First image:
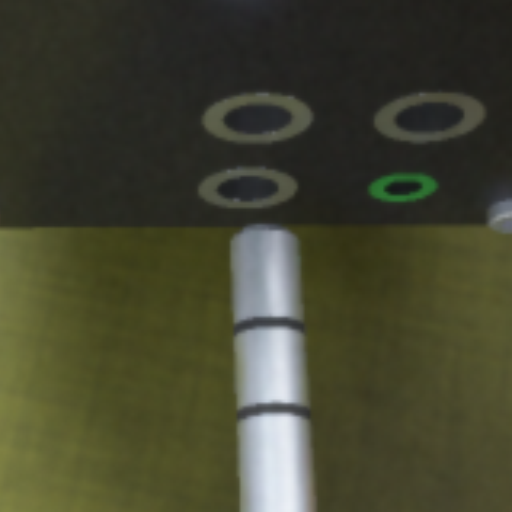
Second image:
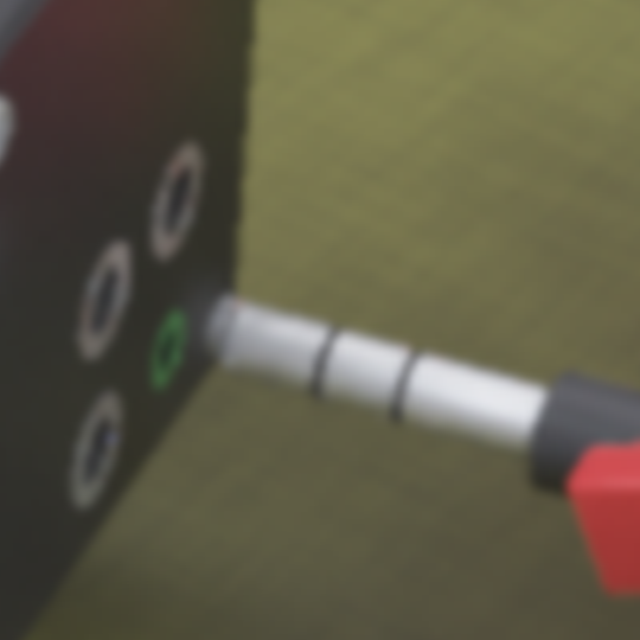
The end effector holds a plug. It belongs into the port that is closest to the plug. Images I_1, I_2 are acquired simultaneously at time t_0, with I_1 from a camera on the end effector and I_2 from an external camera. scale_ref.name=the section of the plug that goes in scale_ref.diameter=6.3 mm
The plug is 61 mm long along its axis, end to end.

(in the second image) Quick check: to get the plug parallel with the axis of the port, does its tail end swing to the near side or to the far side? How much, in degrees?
Far side, 0.1 deg
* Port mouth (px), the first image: x=257, y=118
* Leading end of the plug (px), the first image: x=263, y=233
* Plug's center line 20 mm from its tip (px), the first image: x=275, y=453
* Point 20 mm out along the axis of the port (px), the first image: x=268, y=318
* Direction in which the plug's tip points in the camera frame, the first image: [0.00, -0.85, 0.53]
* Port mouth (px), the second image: x=104, y=300
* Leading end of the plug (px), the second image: x=229, y=335
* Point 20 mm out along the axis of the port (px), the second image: x=315, y=361
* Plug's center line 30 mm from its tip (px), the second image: x=550, y=429
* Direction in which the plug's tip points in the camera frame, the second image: [-0.92, -0.29, 0.28]
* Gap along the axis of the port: 11.8 mm
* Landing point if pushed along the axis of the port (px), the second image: x=104, y=300
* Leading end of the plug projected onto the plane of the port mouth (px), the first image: x=257, y=118
